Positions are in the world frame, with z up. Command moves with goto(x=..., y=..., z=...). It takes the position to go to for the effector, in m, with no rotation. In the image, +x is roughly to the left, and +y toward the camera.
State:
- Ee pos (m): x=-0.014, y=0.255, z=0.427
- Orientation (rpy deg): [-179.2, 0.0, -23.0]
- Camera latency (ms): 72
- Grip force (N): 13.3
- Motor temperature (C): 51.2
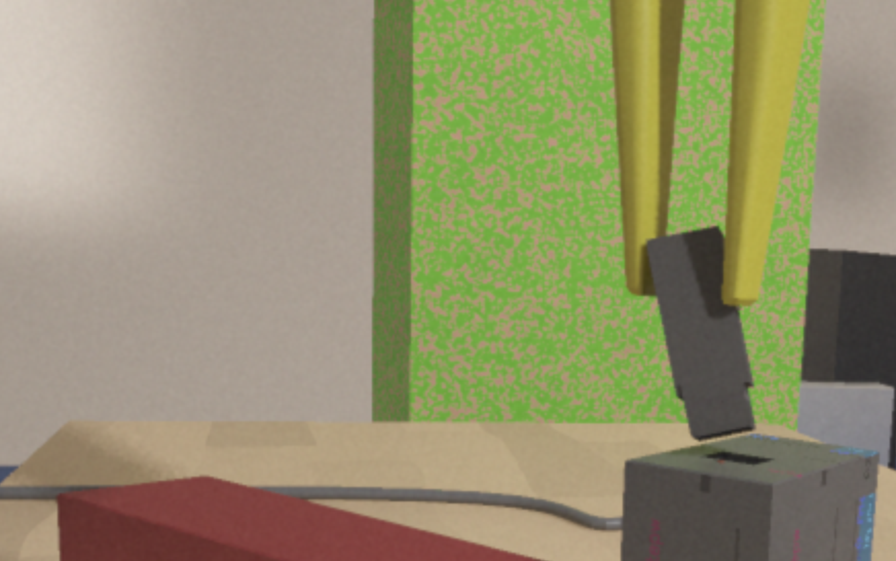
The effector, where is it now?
x=-0.014, y=0.255, z=0.427
